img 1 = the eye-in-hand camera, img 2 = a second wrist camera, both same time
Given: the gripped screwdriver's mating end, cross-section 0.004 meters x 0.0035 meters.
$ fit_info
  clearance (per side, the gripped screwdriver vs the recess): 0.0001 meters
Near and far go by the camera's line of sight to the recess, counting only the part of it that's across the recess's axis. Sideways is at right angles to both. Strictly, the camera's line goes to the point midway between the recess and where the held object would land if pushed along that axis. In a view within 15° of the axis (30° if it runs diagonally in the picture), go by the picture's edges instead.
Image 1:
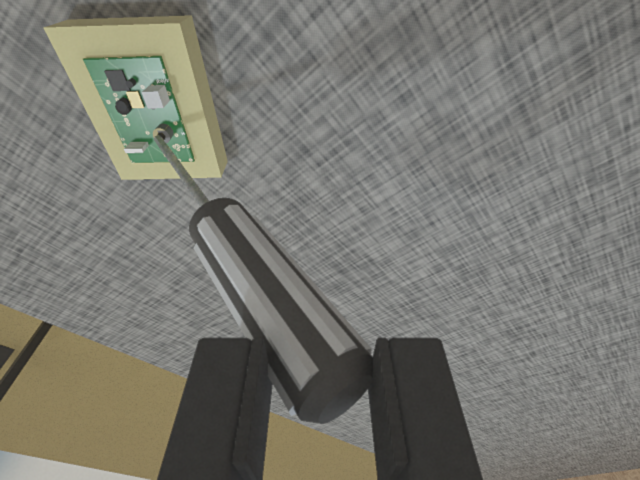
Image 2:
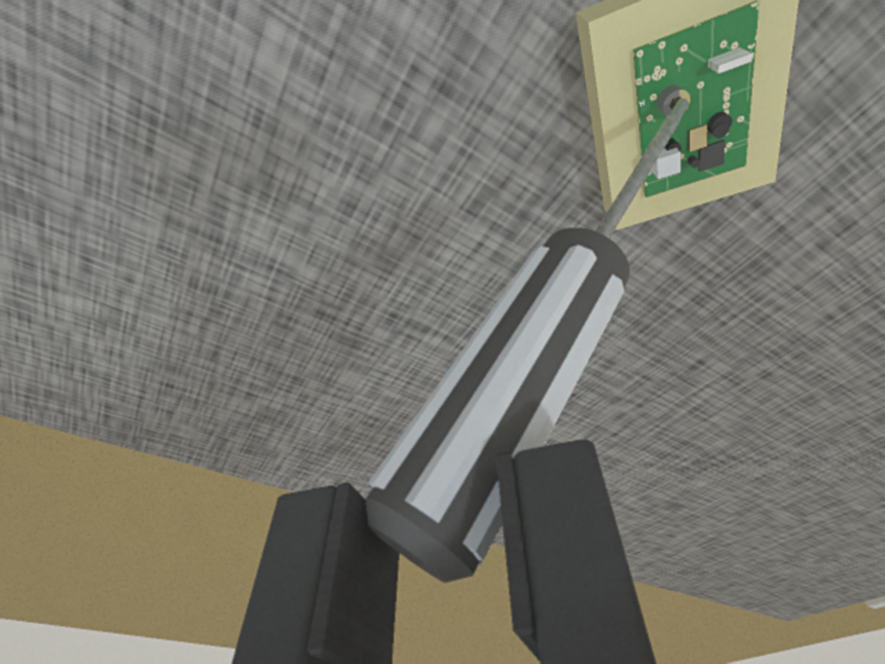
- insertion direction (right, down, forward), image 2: [0.00, -0.68, 0.73]
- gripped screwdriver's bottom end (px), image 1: [157, 138]
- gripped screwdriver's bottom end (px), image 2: [682, 103]
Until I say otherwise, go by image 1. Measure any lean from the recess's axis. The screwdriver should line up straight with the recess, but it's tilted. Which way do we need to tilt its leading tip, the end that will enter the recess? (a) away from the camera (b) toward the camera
b
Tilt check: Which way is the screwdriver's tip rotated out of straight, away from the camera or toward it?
The tip is rotated 27° away from the camera.
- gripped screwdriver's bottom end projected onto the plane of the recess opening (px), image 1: [159, 136]
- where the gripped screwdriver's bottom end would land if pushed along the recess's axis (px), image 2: [680, 101]
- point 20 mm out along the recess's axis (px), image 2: [702, 125]
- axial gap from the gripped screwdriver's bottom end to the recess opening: 2.1 mm
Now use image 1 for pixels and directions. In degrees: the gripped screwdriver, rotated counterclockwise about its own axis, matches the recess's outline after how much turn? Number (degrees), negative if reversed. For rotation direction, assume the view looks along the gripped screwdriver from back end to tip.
2
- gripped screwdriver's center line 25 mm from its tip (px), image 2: [658, 143]
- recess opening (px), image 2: [676, 103]
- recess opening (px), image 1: [161, 136]
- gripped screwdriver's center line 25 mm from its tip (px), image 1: [172, 159]
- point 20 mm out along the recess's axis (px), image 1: [145, 155]
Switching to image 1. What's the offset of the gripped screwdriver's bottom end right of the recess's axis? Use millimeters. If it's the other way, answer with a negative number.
-0.6
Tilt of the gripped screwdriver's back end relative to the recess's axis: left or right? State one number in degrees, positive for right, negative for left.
22
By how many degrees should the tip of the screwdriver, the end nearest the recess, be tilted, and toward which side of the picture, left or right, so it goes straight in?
22° to the right
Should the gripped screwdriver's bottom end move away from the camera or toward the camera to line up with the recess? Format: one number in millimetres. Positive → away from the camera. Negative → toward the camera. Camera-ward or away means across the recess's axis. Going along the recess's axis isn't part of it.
-1.0
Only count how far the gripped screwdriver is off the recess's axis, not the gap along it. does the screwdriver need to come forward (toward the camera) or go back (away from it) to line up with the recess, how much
forward, 1.0 mm
